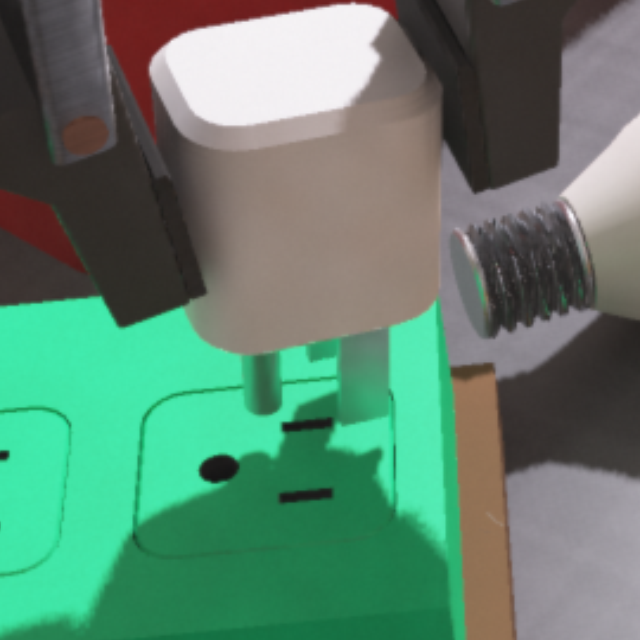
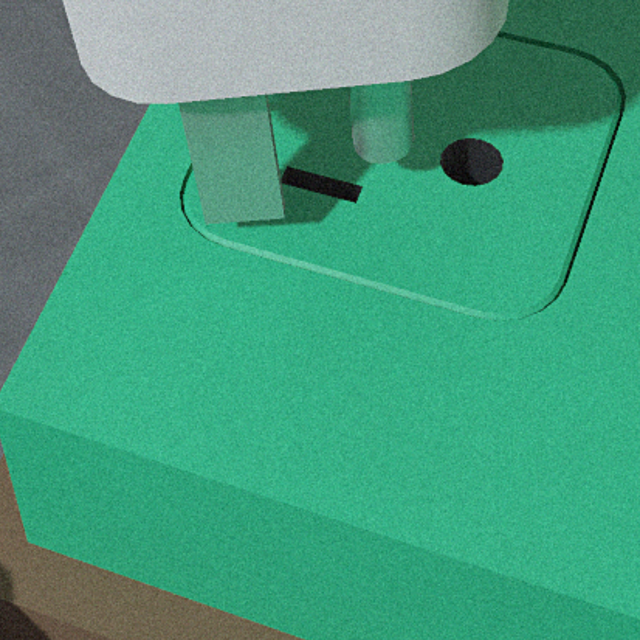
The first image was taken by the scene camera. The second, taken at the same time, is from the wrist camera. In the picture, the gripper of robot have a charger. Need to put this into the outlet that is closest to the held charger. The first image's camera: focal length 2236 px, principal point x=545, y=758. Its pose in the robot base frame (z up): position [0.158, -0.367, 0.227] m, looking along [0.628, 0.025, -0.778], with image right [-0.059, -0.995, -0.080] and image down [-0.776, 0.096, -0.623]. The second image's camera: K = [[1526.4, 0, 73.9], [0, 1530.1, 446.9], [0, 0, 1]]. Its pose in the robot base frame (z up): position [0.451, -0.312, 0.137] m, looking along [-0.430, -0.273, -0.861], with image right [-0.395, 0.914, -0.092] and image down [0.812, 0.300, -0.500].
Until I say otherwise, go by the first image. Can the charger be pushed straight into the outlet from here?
Not yet. Tilt the charger's back end 8° left, pivoting on its tip. Turn it 19° clockwise, as seen from its back end. Shift the charger 7.1 mm left and 5.8 mm closer to the camera. Then slide it straight in.
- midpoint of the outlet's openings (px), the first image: x=265, y=463
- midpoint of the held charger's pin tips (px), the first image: x=308, y=396
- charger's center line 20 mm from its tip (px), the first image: x=303, y=266
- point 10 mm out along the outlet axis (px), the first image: x=251, y=403
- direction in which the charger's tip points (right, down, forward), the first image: [-0.05, 0.64, 0.77]
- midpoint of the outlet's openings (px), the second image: x=403, y=144
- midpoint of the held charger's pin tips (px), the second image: x=310, y=152
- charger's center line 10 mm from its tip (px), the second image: x=298, y=61
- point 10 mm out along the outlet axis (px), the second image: x=415, y=59
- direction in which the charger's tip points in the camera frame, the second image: [0.22, 0.53, 0.82]
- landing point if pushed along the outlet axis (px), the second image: x=308, y=186
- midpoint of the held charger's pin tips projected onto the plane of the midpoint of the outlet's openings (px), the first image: x=314, y=421

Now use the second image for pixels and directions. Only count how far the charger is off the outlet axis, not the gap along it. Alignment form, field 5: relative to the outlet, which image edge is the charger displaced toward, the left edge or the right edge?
Left edge

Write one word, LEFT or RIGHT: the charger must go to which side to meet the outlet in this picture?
RIGHT
